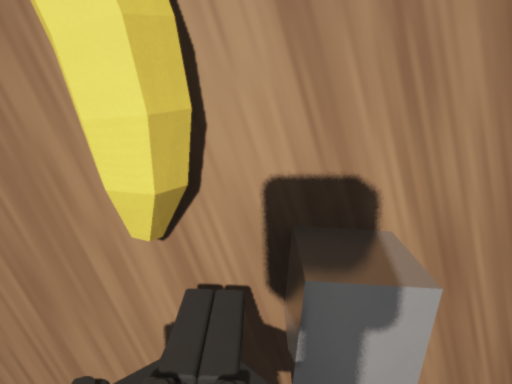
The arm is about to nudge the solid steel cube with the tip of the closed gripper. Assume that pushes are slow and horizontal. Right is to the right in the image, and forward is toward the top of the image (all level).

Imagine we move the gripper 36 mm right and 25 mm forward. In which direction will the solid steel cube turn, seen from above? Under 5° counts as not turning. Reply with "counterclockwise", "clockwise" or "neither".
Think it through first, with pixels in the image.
The push goes from (215, 310) to (337, 240).
In the image, it goes mostly right.
The center of mass is at (347, 301). Projected to the push's height, it's at (342, 289).
The push's line passes above the center of mass.
Pushing right, above the center of mass, turns it clockwise.
Answer: clockwise

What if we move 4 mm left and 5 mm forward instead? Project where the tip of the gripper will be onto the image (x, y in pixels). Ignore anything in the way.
(200, 298)

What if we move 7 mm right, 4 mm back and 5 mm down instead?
(240, 310)
